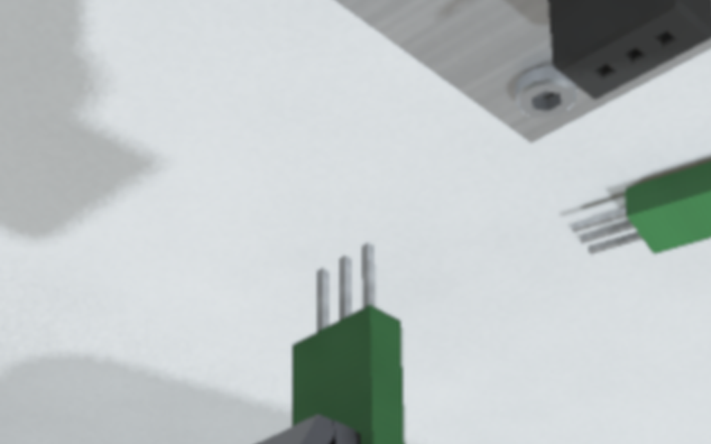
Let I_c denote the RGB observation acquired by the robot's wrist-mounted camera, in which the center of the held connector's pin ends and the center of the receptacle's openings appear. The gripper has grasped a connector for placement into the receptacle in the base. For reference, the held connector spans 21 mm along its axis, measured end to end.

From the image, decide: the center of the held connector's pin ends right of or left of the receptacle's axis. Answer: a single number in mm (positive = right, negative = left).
-23

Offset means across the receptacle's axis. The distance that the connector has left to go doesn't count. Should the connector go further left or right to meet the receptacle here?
right

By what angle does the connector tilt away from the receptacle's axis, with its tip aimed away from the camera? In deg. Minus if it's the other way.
0

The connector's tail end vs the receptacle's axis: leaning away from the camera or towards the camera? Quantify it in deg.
0°

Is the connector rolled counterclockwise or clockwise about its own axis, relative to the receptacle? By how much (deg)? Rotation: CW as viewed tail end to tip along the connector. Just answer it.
Counterclockwise, 2°

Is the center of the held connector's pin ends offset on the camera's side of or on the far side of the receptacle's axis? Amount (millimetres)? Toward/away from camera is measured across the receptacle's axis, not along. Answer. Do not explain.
Far side, 12 mm
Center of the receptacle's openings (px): (634, 55)
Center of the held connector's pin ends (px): (344, 258)
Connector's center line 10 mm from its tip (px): (346, 369)
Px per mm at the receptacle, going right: 14.1
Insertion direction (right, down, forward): [0.00, -0.93, 0.36]
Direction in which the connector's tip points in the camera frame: [0.00, -0.93, 0.36]
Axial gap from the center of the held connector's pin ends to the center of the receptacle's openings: 8 mm
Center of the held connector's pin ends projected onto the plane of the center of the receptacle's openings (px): (343, 178)
